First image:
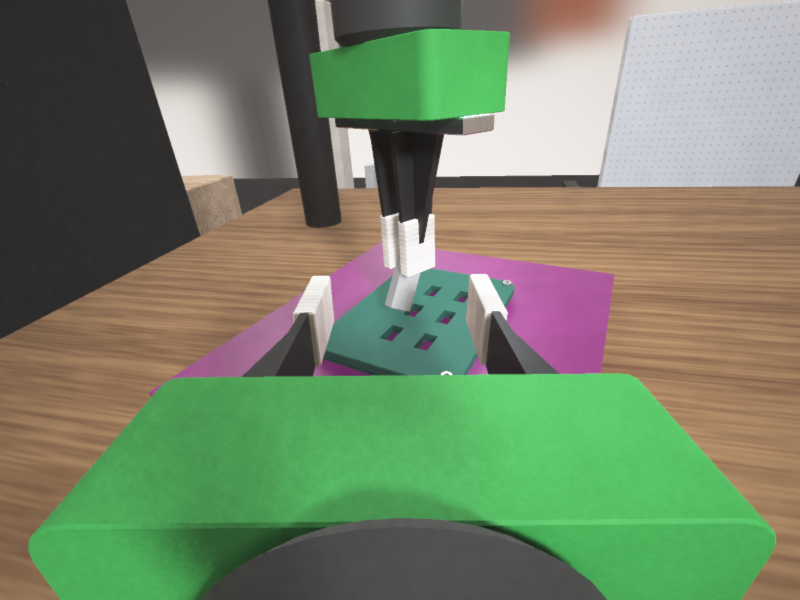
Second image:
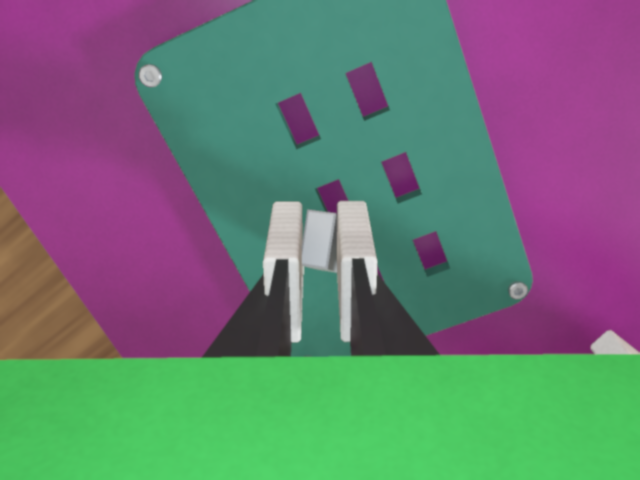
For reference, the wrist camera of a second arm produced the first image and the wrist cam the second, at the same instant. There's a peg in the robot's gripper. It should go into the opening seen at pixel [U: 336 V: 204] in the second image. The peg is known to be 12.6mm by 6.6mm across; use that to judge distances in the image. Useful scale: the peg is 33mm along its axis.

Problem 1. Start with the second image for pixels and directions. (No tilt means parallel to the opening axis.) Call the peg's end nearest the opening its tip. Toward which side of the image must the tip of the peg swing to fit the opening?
Left
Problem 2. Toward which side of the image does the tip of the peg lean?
Right
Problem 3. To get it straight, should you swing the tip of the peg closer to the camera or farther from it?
closer
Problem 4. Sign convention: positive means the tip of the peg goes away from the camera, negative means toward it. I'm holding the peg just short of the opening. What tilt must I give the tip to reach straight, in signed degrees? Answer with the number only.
-31
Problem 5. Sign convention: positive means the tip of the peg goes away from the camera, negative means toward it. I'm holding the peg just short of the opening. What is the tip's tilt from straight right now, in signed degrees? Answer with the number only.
31
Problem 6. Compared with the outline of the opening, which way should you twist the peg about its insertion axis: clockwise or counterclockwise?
Twist it counterclockwise.
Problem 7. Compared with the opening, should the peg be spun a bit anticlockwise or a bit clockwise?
anticlockwise
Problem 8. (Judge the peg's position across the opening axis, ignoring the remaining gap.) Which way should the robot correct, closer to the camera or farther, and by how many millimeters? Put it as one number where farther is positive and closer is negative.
-11 mm
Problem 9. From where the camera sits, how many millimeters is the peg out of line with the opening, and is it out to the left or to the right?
1 mm, to the left
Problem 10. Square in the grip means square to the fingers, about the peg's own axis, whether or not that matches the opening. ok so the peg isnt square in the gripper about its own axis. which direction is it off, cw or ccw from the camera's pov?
cw
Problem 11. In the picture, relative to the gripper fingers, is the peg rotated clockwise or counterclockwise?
It's rotated clockwise.
